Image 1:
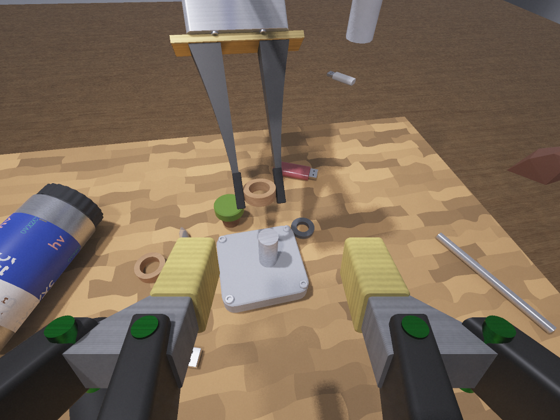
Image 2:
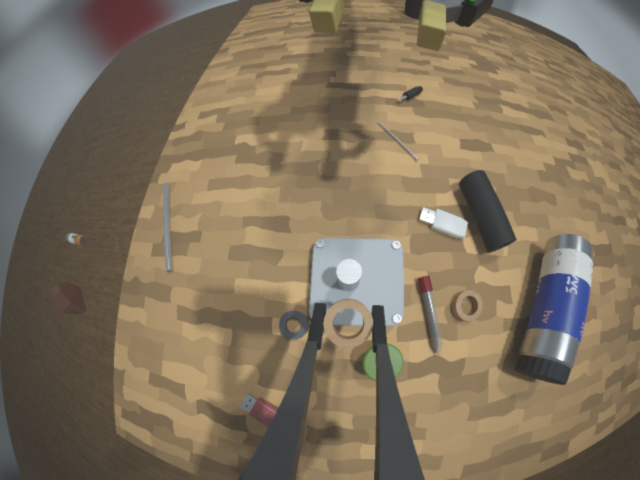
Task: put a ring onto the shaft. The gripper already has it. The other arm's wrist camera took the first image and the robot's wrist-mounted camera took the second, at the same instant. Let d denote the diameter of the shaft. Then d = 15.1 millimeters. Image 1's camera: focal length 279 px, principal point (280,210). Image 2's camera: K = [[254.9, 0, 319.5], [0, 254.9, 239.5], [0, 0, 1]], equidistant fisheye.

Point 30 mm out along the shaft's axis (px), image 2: (349,258)

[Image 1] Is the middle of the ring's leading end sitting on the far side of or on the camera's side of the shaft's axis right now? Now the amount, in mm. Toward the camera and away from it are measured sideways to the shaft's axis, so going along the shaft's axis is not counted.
29.4 mm to the far side

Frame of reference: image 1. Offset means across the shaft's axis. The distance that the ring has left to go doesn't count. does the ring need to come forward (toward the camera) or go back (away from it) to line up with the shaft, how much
forward, 29.4 mm
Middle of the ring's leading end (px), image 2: (348,321)
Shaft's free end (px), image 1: (268,236)
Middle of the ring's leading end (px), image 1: (260,196)
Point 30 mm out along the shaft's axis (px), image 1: (268,211)
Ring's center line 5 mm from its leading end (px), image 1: (259,191)
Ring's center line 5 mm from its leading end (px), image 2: (348,322)
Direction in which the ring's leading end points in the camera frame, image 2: [0.10, 0.17, 0.98]
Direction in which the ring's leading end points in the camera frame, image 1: [0.02, 0.75, 0.66]

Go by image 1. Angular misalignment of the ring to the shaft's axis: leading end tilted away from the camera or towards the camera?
Towards
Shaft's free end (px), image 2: (349,271)

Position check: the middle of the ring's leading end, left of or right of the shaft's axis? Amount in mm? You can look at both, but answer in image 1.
5.9 mm left
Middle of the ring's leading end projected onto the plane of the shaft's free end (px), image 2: (348,321)
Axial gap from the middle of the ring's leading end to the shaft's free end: 11.7 mm
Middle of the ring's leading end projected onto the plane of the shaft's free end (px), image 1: (260,206)
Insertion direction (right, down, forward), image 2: [0.11, 0.33, 0.94]
